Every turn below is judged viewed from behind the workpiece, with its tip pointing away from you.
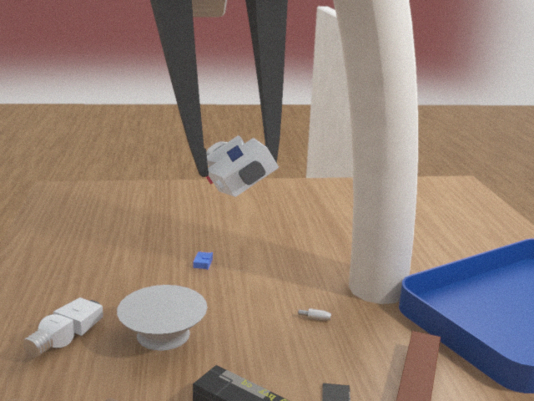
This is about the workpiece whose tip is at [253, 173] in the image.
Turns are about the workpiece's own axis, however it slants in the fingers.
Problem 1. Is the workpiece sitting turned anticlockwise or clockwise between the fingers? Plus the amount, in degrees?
Clockwise, 30°

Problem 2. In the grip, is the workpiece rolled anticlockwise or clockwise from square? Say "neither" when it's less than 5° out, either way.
Clockwise
